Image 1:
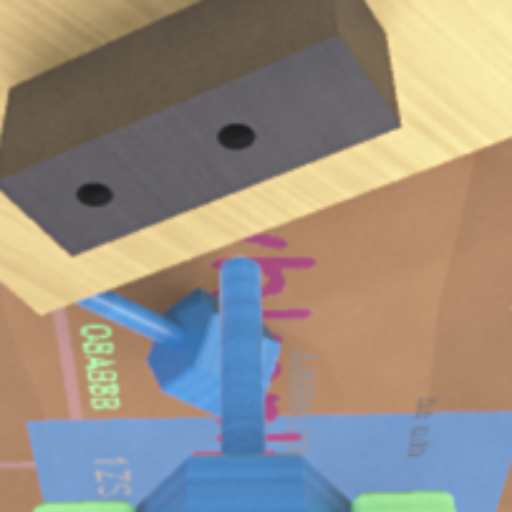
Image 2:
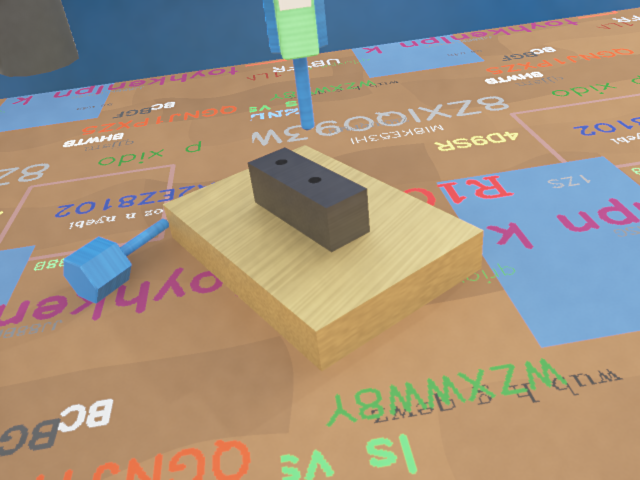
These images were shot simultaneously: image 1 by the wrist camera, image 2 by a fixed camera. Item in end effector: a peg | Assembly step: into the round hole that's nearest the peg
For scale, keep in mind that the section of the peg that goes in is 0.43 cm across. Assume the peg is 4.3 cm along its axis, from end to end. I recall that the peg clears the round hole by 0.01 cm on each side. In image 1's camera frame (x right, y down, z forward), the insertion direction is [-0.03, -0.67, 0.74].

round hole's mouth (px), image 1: (236, 136)
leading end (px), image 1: (240, 264)
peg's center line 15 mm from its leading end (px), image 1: (242, 386)
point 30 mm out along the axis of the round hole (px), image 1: (240, 351)
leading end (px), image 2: (308, 128)
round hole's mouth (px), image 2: (314, 180)
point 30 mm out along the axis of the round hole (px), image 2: (304, 95)
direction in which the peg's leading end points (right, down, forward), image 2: [0.10, 0.83, 0.55]
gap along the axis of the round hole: 19.0 mm
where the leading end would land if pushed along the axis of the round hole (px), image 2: (314, 180)
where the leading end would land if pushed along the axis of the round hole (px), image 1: (237, 137)

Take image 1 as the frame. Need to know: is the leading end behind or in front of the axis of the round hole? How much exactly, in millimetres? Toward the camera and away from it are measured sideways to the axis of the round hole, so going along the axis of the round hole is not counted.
behind, 0.1 mm

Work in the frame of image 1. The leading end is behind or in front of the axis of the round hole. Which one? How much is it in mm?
behind, 0.1 mm
